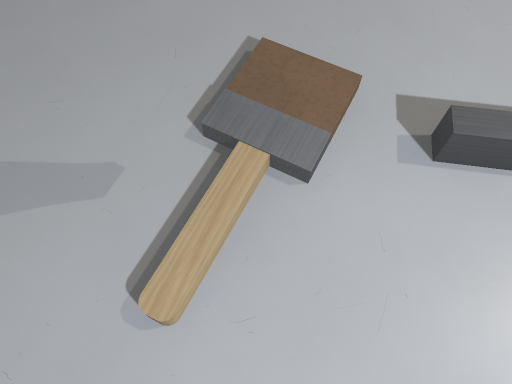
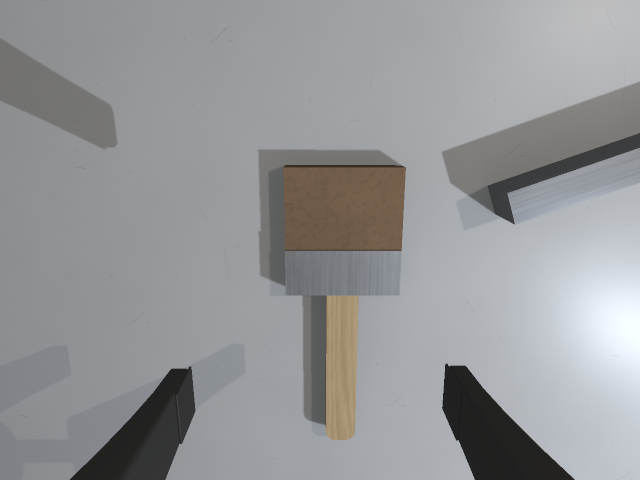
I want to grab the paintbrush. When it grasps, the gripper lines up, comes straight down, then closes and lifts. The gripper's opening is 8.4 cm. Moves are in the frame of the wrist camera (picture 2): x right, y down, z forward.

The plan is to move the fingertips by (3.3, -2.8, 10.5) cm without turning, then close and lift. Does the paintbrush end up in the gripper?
No.

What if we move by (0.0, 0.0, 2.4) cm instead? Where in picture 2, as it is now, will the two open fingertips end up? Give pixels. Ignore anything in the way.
(211, 368) and (426, 365)
